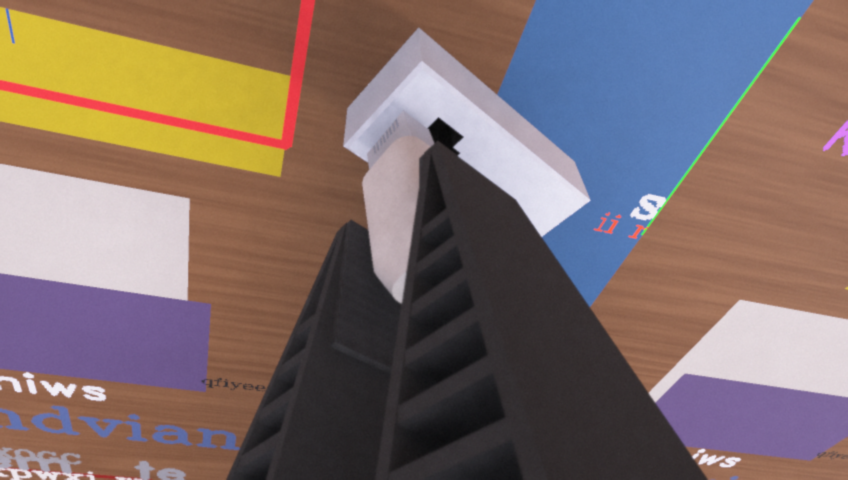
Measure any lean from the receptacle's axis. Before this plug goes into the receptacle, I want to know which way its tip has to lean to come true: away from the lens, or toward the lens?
Toward the lens
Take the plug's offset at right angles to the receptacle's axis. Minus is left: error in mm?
-6.8 mm
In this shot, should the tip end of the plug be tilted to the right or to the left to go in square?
It should be tilted to the right.
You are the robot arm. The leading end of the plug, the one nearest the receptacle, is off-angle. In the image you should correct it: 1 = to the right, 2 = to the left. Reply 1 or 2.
1
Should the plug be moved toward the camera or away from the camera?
away from the camera
